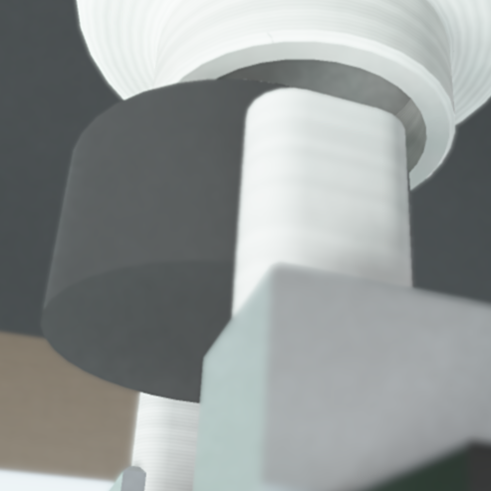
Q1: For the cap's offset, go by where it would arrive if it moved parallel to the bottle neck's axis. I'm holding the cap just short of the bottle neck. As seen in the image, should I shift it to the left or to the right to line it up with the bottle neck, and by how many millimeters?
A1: To the right, 8.7 mm

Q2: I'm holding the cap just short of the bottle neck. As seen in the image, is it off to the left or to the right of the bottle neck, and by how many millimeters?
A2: To the left, 8.7 mm

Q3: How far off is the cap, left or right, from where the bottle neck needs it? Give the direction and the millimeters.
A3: 8.7 mm left

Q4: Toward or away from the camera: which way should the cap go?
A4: Toward the camera

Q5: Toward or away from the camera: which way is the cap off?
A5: Away from the camera

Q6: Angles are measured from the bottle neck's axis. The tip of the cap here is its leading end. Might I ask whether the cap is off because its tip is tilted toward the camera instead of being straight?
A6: No

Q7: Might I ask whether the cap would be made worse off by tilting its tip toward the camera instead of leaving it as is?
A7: No
